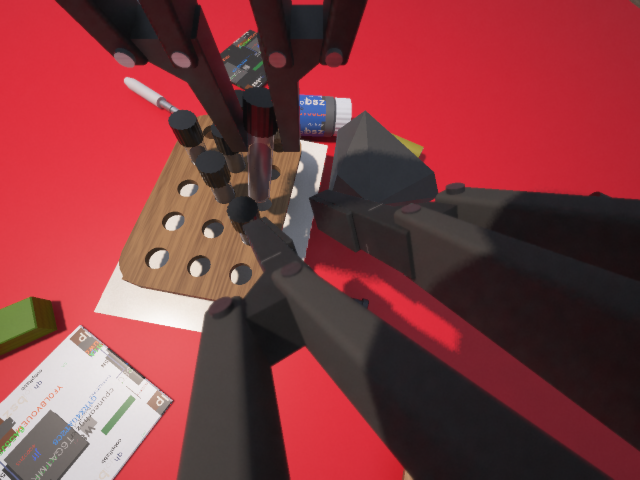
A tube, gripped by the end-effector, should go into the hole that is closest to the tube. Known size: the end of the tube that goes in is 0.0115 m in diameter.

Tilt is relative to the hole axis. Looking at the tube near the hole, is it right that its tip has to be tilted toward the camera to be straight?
No
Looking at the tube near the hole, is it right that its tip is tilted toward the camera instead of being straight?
Yes
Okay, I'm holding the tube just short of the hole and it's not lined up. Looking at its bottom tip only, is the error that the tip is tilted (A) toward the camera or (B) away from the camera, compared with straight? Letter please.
A
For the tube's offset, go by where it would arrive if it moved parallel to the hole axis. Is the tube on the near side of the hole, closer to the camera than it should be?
Yes
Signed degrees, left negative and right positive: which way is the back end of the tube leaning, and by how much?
+9°
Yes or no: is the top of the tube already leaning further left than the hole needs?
no
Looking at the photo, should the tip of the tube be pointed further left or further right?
It should be pointed further right.
